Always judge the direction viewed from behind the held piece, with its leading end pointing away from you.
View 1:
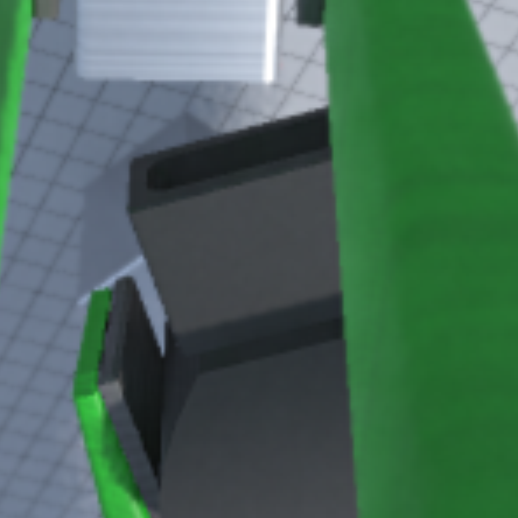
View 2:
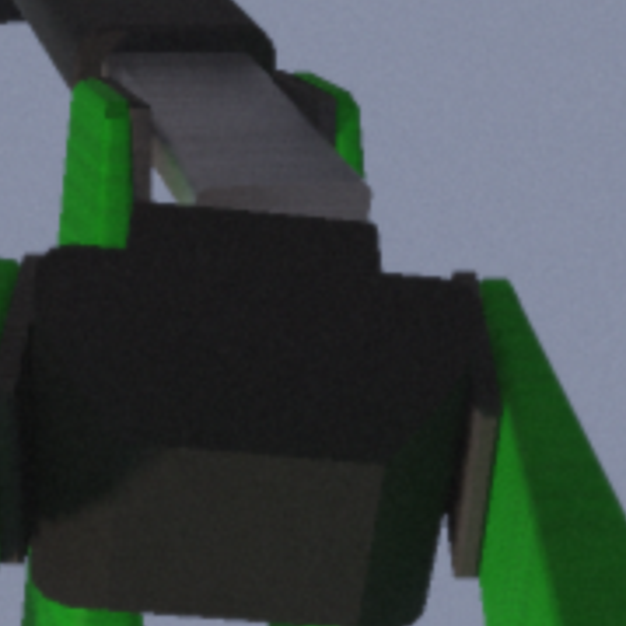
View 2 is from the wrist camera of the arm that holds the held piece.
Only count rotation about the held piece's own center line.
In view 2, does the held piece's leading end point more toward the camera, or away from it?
away
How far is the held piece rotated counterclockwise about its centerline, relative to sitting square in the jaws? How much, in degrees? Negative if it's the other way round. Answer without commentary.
-3
